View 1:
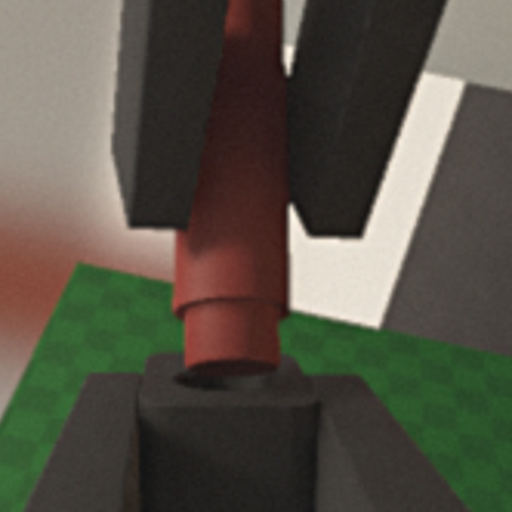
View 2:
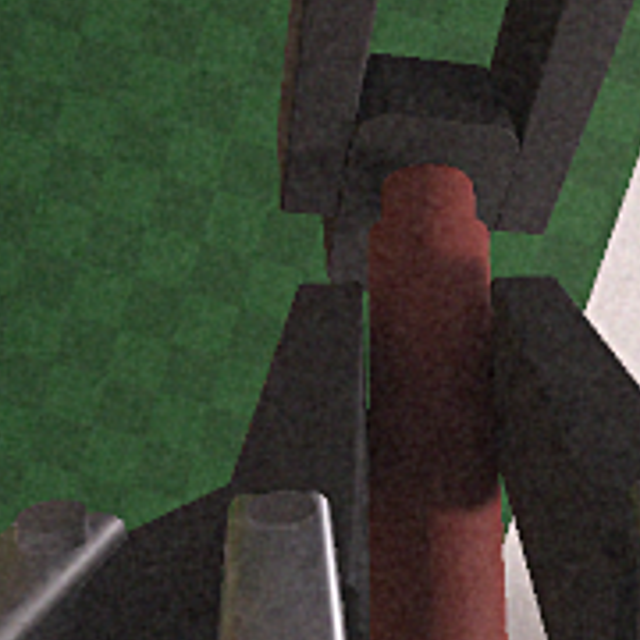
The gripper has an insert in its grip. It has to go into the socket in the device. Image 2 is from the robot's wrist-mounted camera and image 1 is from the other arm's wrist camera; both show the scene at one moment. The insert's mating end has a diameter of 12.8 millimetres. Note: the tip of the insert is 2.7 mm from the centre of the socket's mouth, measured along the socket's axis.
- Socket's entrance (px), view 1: [222, 379]
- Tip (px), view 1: [232, 368]
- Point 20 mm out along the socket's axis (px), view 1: [224, 235]
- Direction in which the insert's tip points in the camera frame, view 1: [-0.01, 0.97, -0.25]
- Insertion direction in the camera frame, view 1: [0.00, 0.98, 0.18]
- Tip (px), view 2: [427, 185]
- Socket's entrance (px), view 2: [425, 202]
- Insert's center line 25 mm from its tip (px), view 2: [430, 358]
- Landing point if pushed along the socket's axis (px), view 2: [424, 173]
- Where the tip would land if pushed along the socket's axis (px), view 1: [232, 387]
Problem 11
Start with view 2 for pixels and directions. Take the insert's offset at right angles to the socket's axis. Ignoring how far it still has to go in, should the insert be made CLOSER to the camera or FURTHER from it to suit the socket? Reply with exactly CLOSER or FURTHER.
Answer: FURTHER
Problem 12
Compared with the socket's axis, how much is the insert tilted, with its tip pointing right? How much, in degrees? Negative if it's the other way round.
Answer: 9
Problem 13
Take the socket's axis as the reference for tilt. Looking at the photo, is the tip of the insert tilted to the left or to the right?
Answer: To the right.
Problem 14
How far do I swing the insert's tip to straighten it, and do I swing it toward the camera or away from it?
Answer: 23°, away from the camera
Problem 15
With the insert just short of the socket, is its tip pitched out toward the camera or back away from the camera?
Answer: Out toward the camera
